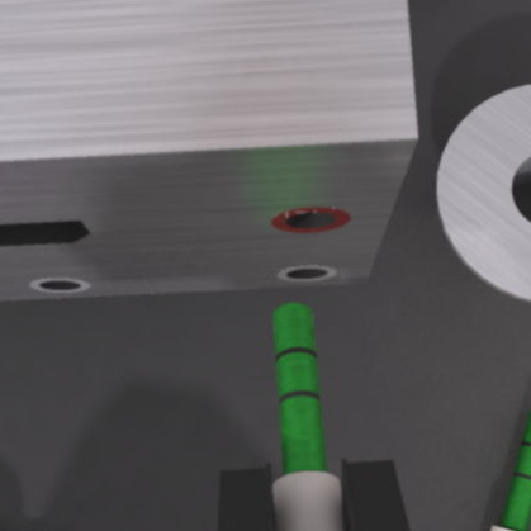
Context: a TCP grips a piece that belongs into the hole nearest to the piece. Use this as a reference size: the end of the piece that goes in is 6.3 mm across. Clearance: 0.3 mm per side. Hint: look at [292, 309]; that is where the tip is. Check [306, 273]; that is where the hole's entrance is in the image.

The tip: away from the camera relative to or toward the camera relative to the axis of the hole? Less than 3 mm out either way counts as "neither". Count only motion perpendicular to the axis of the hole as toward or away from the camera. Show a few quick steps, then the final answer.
Tip at [292, 309], hole at [306, 273]
Gap along the axis ≈ 7.4 mm
Pushed straight in, it lands at [290, 265]
Its miss has a component of 9.3 px toward the camera
Scale that way ≈ 1.57 px/mm
Offset = 9.3 / 1.57 = 5.9 mm
Answer: toward

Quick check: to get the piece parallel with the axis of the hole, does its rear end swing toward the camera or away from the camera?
away

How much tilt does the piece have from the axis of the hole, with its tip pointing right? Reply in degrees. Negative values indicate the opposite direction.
-2

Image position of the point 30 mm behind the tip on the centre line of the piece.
[306, 484]

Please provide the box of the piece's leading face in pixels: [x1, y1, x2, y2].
[278, 301, 306, 317]

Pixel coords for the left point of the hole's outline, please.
[286, 274]

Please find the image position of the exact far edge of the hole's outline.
[306, 278]

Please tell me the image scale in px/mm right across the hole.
5.9

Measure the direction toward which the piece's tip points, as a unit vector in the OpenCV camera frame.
[-0.04, -0.84, 0.54]
